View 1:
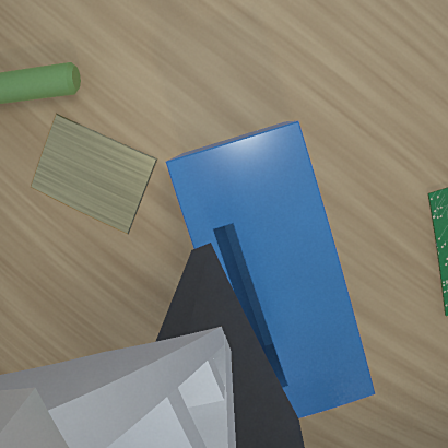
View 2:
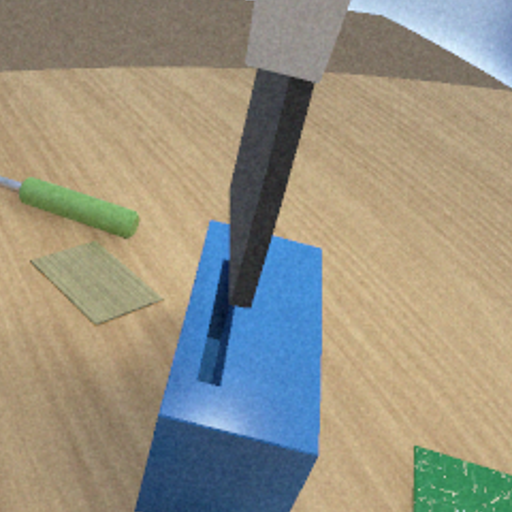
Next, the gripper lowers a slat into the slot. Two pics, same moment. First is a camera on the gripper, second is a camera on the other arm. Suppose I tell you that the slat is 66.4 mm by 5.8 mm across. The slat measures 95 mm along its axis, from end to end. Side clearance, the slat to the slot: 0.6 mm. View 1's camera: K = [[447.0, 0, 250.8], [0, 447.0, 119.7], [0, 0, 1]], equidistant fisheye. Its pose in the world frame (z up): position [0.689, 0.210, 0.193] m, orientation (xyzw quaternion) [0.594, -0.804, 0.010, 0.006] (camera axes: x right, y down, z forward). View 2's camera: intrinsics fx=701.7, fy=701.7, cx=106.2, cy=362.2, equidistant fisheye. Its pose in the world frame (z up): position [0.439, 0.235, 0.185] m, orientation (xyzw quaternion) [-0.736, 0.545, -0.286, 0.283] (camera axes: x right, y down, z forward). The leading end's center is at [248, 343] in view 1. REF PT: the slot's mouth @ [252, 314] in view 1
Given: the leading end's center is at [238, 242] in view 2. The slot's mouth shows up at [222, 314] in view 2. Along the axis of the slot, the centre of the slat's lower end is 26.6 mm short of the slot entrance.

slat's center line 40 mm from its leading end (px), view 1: [252, 426]
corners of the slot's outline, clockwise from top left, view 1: [212, 229], [232, 223], [288, 386], [270, 391]
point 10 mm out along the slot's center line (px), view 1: [253, 326]
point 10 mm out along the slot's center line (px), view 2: [229, 290]
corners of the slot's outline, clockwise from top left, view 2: [223, 258], [242, 263], [220, 386], [197, 380]
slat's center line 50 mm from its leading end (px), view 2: [276, 93]
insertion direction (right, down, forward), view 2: [-0.11, 0.73, 0.68]
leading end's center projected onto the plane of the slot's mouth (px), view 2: [220, 309]
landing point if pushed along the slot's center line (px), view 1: [247, 308]
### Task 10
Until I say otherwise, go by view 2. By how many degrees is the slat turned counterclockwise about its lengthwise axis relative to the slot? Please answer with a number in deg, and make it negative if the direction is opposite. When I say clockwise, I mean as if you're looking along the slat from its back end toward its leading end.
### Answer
+6
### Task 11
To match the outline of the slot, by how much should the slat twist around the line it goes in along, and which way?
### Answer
Clockwise, 6°.
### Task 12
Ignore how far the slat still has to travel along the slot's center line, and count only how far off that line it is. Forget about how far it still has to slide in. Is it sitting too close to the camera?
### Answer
No
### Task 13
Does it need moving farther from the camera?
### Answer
No.
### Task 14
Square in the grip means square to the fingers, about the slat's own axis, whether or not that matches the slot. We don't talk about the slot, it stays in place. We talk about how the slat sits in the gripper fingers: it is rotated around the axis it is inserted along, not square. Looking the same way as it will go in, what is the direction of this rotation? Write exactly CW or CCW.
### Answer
CCW
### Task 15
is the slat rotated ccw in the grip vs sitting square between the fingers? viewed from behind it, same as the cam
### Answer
yes
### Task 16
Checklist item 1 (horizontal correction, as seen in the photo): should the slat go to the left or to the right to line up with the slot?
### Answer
Right
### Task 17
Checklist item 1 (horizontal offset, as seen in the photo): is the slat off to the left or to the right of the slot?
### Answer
Left
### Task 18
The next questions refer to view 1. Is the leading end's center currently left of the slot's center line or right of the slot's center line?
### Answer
left
